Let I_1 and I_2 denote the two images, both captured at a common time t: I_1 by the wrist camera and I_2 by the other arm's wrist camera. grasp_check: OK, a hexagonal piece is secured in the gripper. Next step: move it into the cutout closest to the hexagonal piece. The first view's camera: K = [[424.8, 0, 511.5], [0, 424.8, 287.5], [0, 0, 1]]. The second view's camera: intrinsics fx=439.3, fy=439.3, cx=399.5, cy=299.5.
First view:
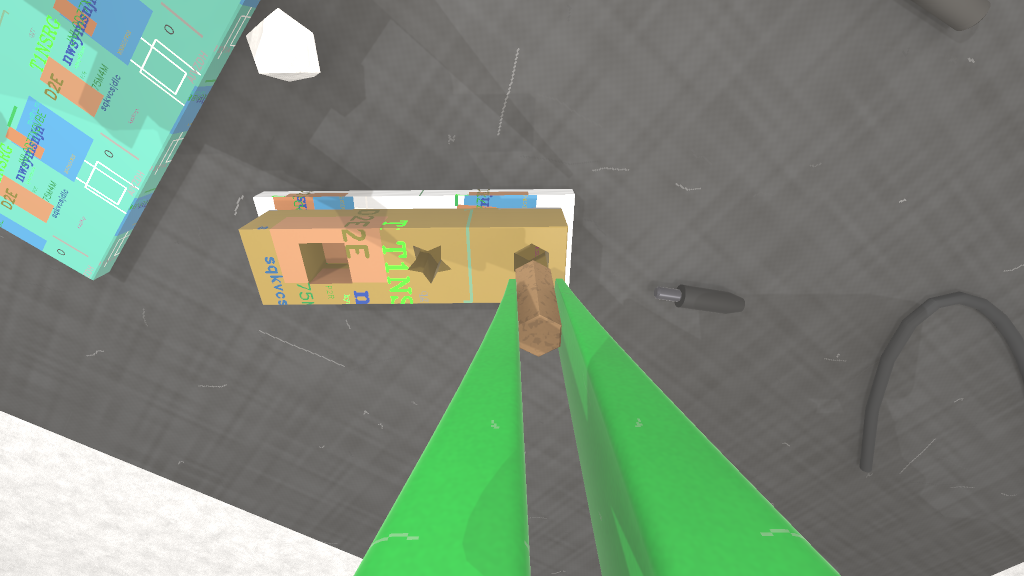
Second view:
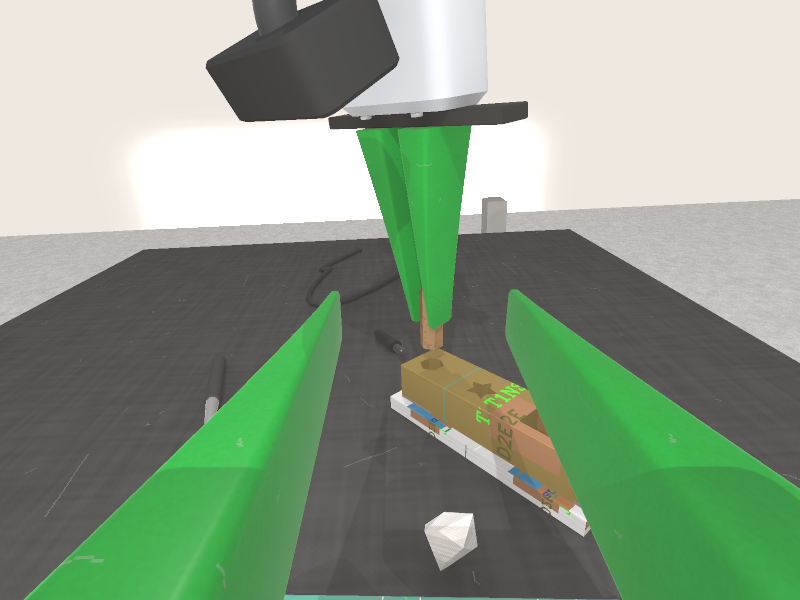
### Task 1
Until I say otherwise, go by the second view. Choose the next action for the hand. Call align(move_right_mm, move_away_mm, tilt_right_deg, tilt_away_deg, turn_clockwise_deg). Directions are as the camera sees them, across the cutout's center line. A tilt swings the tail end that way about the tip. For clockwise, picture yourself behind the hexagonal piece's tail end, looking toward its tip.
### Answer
align(-0.1, 0.1, 0, 0, 0)
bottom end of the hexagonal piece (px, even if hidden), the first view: (532, 277)
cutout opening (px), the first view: (531, 262)
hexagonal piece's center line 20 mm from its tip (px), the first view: (536, 308)
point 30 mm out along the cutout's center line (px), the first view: (536, 305)
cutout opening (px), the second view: (431, 364)
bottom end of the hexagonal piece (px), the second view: (431, 345)
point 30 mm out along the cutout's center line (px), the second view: (431, 316)
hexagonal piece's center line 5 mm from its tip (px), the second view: (431, 337)
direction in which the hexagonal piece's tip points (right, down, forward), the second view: [0.04, 0.93, 0.38]
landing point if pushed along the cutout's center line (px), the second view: (431, 364)
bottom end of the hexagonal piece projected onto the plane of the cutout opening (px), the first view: (530, 262)
